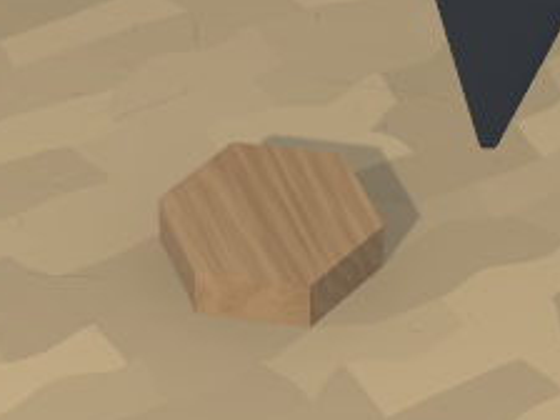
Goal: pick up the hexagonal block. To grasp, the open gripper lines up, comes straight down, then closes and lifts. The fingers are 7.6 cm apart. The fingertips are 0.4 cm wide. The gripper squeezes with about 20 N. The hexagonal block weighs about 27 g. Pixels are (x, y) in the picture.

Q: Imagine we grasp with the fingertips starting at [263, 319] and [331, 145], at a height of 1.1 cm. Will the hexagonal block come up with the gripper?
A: Yes.
